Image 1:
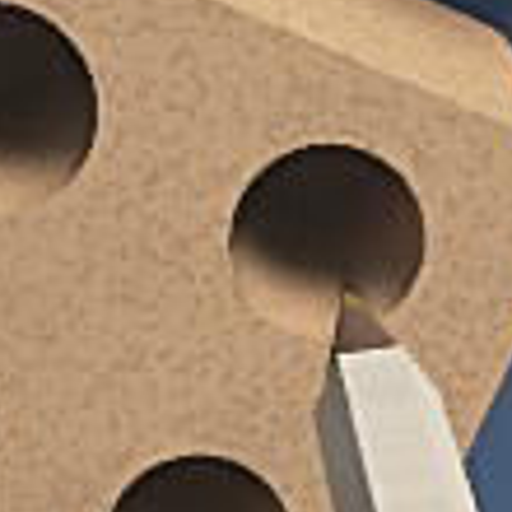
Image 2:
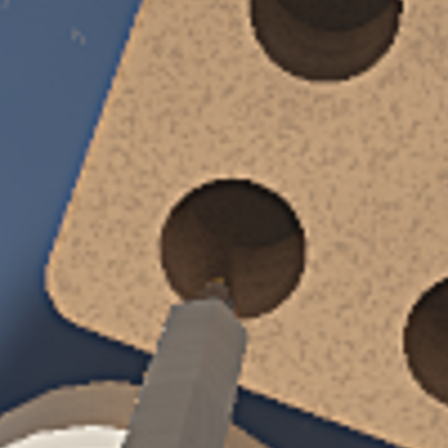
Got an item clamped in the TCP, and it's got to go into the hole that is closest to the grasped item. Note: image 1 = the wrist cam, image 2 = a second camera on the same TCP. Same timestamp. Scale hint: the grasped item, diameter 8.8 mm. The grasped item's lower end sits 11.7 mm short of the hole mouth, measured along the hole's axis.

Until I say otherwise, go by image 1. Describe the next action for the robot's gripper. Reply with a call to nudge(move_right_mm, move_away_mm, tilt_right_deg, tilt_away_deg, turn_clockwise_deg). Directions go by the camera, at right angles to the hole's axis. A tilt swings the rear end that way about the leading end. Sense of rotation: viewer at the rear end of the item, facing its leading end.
nudge(-0.4, -0.1, 0, 0, 0)
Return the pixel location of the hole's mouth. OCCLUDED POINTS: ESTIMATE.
(327, 242)
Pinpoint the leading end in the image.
(347, 297)
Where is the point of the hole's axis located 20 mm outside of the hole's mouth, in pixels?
(352, 339)
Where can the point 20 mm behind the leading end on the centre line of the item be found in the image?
(376, 404)
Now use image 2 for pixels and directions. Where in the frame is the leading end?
(219, 281)
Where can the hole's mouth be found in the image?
(232, 250)
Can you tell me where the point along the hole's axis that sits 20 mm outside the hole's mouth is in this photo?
(217, 304)
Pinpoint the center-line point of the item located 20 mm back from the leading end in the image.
(202, 340)
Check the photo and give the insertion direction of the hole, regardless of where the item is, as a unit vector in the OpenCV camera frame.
[0.11, -0.27, 0.96]
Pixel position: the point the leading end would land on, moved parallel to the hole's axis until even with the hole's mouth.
(228, 250)
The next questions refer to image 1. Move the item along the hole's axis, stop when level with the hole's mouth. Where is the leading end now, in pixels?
(333, 242)
